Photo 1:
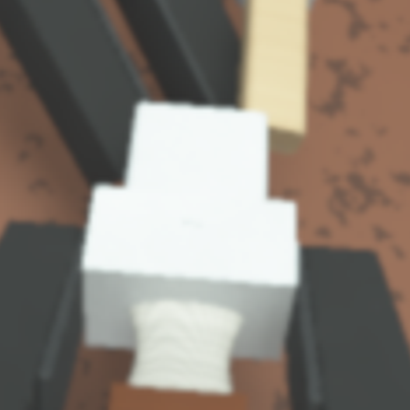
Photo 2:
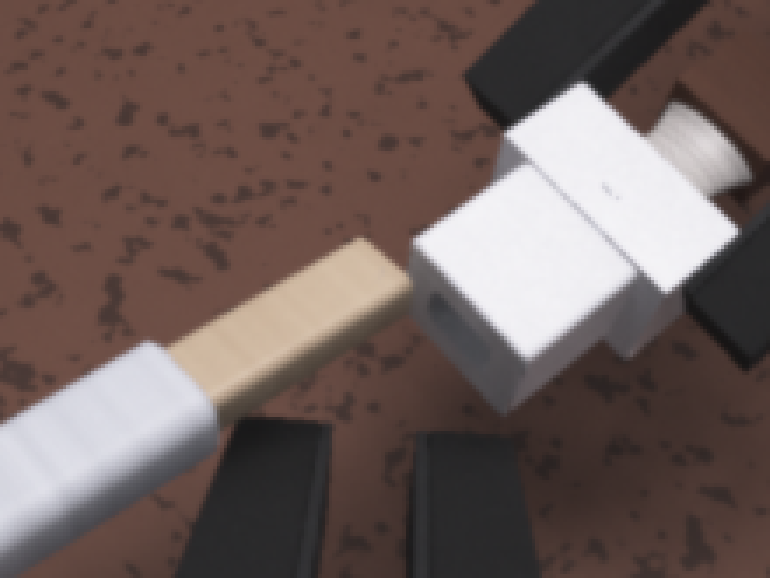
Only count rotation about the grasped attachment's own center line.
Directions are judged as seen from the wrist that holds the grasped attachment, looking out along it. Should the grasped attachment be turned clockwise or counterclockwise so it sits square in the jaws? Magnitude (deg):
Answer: 0.0 degrees

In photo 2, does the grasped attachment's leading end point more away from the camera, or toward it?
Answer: Toward
